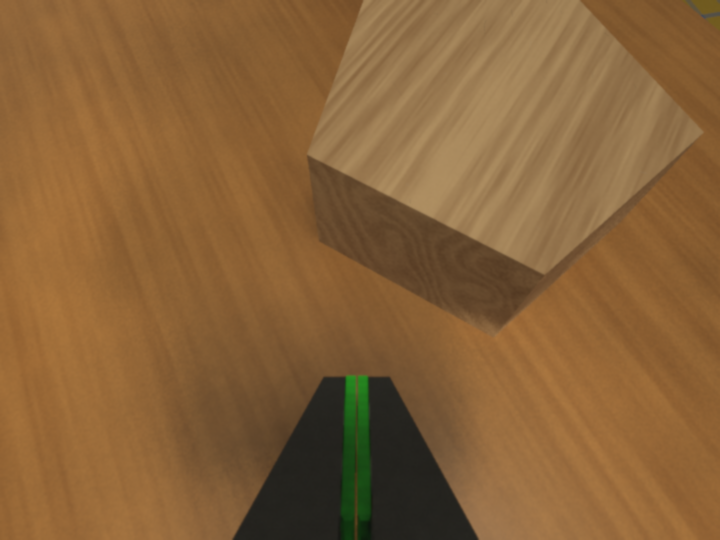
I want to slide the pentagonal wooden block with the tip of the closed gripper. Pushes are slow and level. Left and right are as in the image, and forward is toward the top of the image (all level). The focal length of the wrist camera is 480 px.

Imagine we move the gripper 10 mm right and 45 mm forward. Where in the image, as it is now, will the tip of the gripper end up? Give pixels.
(404, 195)

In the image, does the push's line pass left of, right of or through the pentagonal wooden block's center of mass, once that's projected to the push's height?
Left of it

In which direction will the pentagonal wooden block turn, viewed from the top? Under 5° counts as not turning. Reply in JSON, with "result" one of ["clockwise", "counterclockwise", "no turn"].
{"result": "clockwise"}

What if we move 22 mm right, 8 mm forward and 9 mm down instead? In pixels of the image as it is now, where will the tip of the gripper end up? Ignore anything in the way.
(467, 373)

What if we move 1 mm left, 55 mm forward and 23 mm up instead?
(354, 74)
